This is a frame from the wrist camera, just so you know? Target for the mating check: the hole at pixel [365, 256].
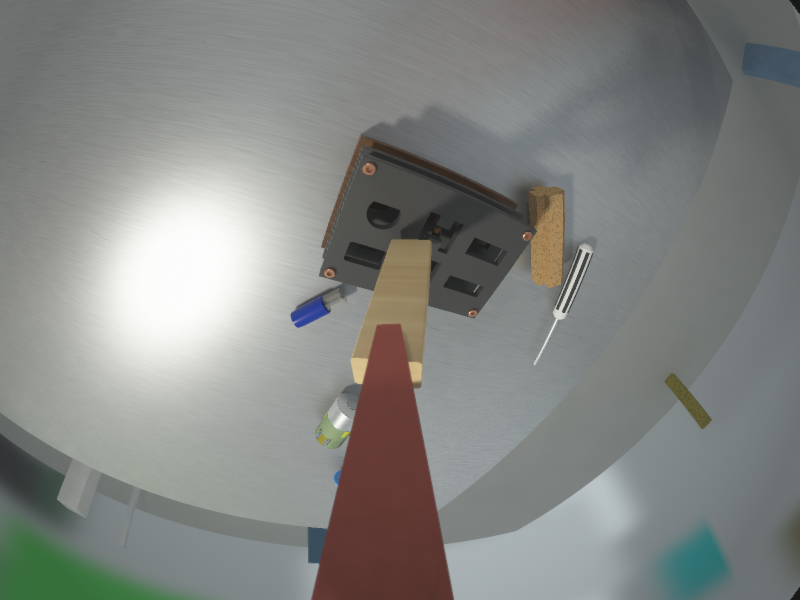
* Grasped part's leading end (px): (411, 249)
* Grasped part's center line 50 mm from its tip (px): (400, 303)
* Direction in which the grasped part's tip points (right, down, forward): [0.14, -0.57, 0.81]
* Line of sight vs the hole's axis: 32°
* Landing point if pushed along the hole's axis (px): (408, 240)
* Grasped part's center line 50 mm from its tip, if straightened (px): (426, 313)
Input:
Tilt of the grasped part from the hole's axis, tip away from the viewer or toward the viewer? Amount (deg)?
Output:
Away, 7°
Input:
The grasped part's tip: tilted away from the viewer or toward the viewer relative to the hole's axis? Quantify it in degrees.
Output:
Away, 7°
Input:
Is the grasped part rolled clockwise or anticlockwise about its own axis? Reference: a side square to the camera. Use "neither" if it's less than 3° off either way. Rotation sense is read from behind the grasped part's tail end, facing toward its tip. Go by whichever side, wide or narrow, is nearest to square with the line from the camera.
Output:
Anticlockwise
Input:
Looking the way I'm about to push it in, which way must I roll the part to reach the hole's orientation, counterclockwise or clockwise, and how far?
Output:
Clockwise, 26°.
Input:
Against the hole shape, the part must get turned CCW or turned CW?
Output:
CW
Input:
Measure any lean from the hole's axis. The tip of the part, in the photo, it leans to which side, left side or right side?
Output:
right
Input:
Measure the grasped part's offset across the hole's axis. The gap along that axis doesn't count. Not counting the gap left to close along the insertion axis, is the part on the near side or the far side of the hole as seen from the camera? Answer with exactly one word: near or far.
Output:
near
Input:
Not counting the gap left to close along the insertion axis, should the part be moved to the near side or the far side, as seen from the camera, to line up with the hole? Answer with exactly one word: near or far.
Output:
far
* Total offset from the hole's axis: 26 mm
